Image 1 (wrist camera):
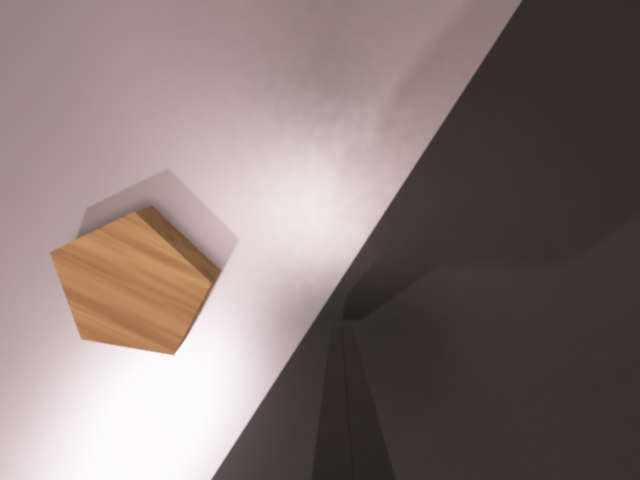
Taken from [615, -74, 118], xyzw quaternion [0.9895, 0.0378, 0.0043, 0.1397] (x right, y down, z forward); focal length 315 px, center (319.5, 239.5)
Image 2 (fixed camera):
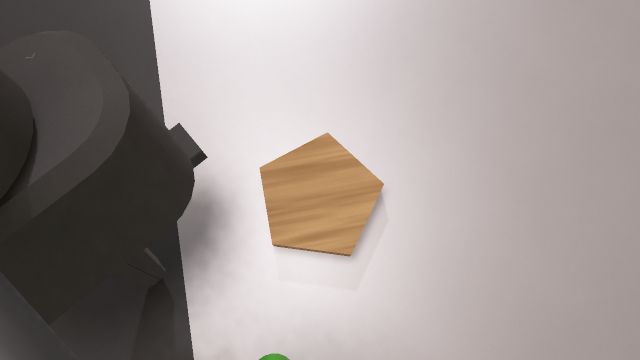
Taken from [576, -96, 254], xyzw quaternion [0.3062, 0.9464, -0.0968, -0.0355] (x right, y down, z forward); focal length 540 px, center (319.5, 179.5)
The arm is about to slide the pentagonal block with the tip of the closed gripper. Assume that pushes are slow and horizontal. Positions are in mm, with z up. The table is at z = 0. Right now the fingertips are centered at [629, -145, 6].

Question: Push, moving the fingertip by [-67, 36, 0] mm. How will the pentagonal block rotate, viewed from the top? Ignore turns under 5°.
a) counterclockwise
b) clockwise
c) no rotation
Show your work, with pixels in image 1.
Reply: The push goes from [341, 333] to [168, 235].
In image 1, it goes mostly left.
The center of mass is at [139, 284].
The push's line passes above the center of mass.
Pushing left, above the center of mass, turns it counterclockwise.
Answer: a

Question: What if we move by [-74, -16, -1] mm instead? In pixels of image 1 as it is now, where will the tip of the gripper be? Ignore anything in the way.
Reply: [161, 354]
